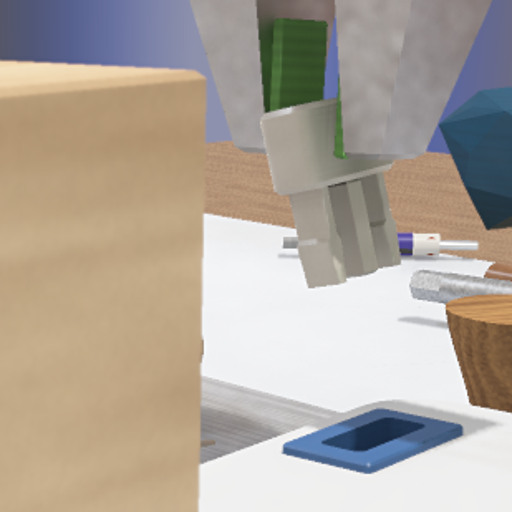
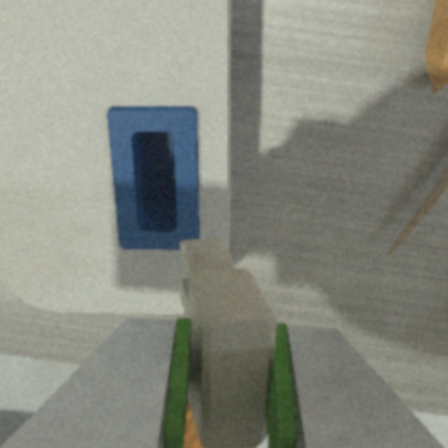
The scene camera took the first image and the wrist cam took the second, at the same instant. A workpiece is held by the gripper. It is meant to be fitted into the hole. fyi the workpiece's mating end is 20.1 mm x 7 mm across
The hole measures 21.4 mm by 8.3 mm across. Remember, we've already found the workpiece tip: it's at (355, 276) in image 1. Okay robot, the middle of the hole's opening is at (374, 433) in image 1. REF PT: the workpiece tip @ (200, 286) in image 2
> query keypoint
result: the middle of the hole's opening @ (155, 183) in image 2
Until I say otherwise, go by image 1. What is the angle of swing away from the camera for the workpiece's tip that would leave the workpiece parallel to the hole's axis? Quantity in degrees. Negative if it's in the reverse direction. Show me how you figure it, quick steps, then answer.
If it were straight, the workpiece would be seen about 79° from end-on
It's seen about 85° from end-on
Its back end leans 85 - 79 = 6° further from the camera, so its tip points nearer to the camera
=> 6
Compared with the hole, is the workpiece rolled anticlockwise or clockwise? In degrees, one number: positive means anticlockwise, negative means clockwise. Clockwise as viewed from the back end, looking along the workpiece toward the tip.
-3
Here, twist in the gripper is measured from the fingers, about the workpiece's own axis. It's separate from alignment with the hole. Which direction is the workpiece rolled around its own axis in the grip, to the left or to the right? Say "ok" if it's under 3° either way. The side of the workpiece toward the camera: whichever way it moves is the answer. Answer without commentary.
ok
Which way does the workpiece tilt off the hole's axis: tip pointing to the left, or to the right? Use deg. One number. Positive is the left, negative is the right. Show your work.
Tip at (355, 276)
30 mm back along its center line: (320, 104)
If it were straight, that would be at (362, 100)
The difference has a component of 42.4 px to the left
At about 6.06 px/mm, that's 42.4 / 6.06 = 7.0 mm
Its back end leans asin(7.0 / 30) = 13° that way, so its tip points to the right
=> -13
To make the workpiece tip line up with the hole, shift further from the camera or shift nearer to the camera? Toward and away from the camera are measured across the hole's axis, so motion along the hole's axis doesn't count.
nearer
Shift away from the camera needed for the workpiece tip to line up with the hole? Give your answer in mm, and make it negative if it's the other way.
-13.2
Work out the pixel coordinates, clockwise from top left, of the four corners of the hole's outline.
(317, 442), (386, 416), (429, 425), (360, 453)
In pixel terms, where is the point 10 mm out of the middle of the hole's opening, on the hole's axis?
(376, 376)
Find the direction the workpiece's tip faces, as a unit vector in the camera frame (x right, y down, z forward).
[0.22, 0.97, 0.09]
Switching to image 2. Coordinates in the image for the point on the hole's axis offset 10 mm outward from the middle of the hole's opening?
(148, 204)
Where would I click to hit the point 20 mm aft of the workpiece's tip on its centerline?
(223, 348)
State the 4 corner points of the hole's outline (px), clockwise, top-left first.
(130, 131), (173, 131), (177, 232), (137, 231)
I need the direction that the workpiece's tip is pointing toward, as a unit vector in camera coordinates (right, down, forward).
[-0.16, -0.49, 0.86]
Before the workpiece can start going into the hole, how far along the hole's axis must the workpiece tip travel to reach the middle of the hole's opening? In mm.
24.2 mm
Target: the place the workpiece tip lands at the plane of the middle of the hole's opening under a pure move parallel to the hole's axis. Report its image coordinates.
(208, 225)
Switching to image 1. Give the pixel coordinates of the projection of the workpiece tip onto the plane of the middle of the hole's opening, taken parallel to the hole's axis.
(349, 411)
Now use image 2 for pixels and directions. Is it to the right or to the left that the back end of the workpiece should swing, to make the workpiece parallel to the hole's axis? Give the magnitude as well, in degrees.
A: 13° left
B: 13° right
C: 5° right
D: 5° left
A
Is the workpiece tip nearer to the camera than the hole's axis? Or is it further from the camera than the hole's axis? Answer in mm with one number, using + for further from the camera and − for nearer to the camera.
6.3
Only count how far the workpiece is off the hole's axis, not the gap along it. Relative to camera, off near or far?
Far
